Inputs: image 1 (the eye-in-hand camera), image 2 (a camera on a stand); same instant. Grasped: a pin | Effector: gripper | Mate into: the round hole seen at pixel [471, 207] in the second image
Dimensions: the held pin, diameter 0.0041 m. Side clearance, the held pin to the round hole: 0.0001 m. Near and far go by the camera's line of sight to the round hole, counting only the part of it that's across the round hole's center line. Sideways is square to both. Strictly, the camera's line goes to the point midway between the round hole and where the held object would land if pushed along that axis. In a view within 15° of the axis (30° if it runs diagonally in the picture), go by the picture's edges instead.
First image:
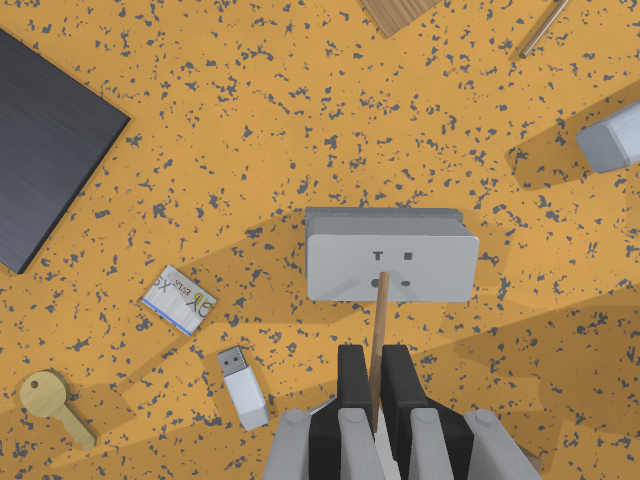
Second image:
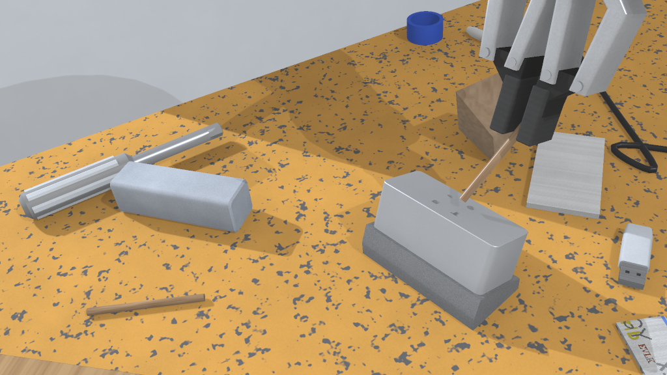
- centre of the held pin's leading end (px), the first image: [384, 274]
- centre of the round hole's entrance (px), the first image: [376, 283]
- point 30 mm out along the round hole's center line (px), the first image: [387, 319]
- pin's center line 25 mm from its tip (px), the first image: [379, 326]
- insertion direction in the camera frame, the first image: [0.00, -0.33, 0.95]
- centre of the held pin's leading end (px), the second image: [462, 200]
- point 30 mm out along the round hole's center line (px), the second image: [487, 154]
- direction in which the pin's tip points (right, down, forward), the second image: [-0.61, 0.78, 0.17]
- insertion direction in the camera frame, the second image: [-0.17, 0.88, 0.45]
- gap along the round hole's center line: 0.48 cm
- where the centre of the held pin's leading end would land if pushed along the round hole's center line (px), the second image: [459, 208]
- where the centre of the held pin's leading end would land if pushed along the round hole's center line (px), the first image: [382, 270]
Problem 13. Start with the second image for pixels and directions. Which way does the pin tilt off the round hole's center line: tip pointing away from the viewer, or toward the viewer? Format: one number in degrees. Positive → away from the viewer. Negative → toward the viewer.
-21.0
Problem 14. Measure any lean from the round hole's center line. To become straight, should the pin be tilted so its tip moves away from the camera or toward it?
It should be tilted so its tip moves away from the camera.
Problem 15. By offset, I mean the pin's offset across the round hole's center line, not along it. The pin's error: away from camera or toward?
Toward the camera.
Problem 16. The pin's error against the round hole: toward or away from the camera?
Toward
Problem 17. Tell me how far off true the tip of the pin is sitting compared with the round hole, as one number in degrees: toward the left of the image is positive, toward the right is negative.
22.6°
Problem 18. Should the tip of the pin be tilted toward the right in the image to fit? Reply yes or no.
yes
